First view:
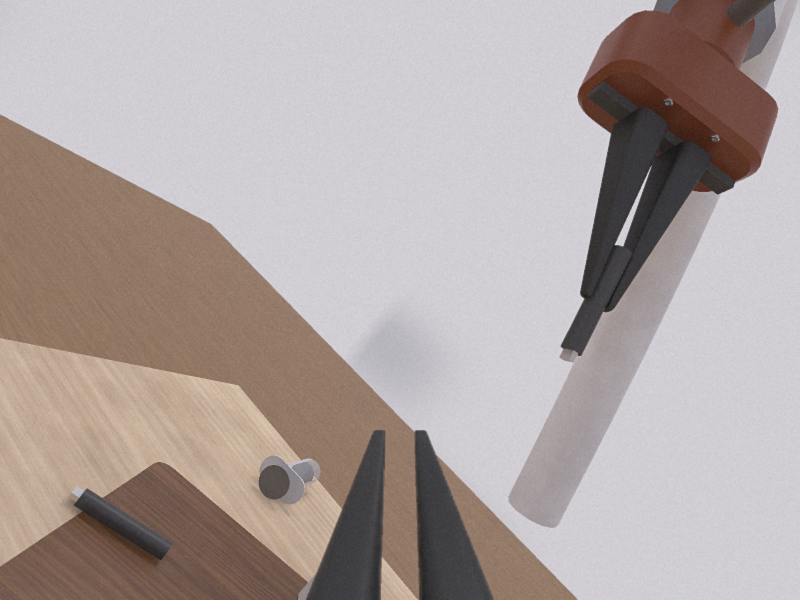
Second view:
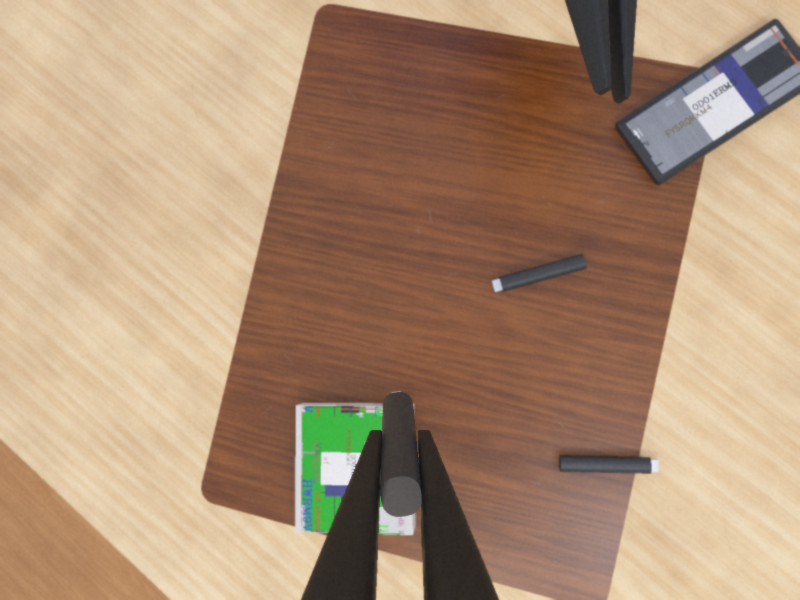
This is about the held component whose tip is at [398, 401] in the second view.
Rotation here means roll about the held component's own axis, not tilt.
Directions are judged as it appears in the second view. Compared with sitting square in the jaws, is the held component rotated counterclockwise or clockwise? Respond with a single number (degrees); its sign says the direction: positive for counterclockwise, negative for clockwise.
9.4
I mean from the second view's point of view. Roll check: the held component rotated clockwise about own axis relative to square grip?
No
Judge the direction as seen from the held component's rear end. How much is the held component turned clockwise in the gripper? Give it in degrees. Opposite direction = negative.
-9.4
